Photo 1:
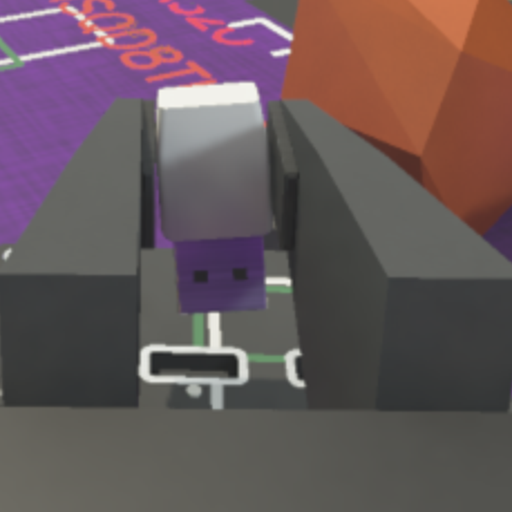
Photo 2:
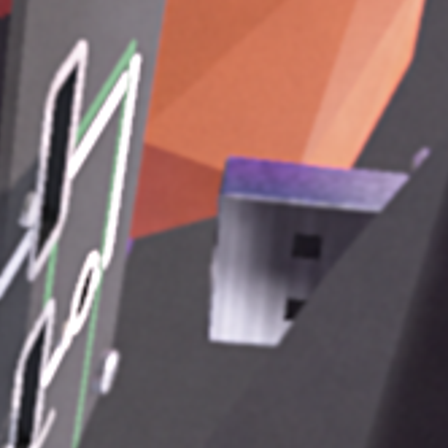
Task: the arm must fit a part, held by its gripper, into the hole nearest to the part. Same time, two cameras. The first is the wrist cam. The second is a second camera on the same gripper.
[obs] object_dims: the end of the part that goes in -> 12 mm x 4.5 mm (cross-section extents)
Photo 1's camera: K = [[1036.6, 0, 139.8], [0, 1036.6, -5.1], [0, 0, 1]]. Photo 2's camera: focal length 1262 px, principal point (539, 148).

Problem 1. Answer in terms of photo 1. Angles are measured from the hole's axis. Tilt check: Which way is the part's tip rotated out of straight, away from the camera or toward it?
The tip is rotated 5° toward the camera.

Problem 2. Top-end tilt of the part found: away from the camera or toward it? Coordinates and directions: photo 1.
The top end is tilted 5° away from the camera.

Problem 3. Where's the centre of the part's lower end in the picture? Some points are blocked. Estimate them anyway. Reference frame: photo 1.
(221, 304)

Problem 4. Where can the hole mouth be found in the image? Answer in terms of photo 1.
(193, 365)

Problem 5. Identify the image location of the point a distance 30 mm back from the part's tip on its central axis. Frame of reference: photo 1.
(207, 98)

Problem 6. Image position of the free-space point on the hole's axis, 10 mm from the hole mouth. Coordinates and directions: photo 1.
(195, 305)

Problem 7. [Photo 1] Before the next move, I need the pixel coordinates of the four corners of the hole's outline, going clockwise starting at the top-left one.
(149, 351), (238, 354), (240, 379), (147, 376)

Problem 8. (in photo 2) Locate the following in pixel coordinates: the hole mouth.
(56, 161)

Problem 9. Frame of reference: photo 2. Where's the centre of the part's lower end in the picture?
(215, 248)

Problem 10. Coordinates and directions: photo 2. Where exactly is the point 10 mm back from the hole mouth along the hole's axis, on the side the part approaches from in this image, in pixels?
(216, 199)

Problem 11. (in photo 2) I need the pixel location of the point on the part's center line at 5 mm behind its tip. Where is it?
(294, 256)

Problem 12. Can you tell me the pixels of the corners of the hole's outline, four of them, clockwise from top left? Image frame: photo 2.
(80, 54), (59, 220), (33, 266), (52, 94)

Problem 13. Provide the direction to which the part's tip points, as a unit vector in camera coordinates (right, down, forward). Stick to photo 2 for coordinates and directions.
[-0.98, -0.11, -0.19]

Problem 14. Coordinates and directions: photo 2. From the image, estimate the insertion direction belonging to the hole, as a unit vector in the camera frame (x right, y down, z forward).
[-0.96, -0.24, -0.15]

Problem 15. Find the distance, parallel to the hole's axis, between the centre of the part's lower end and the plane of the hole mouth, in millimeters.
10.6 mm

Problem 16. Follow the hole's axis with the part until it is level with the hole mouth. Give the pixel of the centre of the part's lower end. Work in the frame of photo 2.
(49, 211)

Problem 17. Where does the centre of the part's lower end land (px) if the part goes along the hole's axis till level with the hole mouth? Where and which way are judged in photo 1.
(219, 367)

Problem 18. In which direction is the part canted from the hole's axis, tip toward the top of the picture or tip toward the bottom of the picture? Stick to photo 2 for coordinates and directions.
Down

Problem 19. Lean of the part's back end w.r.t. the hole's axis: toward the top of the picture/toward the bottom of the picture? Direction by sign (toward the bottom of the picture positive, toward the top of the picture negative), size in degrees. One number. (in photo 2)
-7
